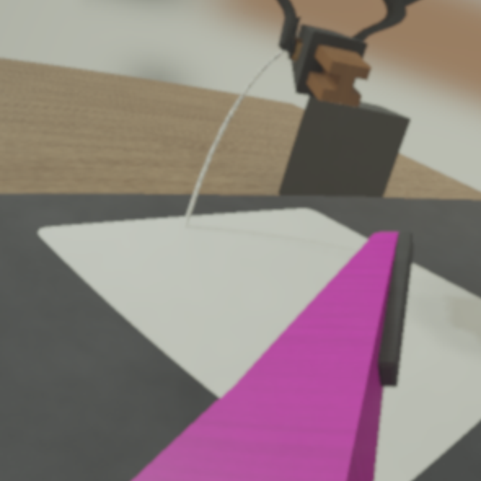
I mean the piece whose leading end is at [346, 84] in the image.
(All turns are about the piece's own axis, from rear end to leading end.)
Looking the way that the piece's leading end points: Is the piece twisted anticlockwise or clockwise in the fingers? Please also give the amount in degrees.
6° clockwise

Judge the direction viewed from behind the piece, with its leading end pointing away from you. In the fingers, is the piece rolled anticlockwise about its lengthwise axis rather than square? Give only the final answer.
No
